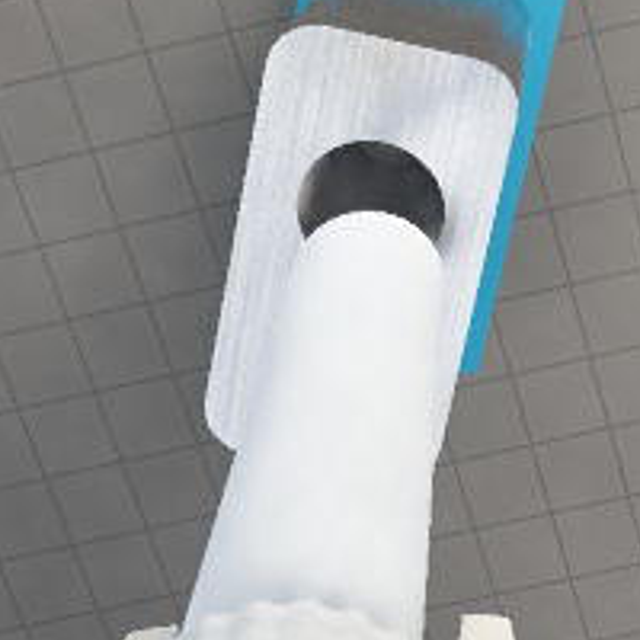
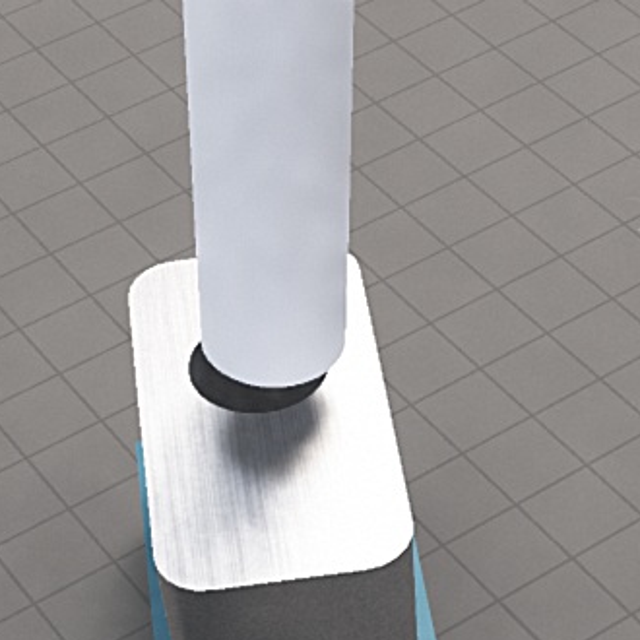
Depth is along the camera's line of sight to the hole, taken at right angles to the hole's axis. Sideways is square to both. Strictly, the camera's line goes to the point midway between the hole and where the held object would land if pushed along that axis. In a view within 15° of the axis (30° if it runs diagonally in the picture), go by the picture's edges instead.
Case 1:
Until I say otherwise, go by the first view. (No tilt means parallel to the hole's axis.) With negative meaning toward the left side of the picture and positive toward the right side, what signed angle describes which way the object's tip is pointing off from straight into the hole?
-4°

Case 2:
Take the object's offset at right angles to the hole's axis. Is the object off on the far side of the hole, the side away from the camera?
Yes

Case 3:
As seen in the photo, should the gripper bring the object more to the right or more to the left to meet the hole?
It should bring it more to the left.
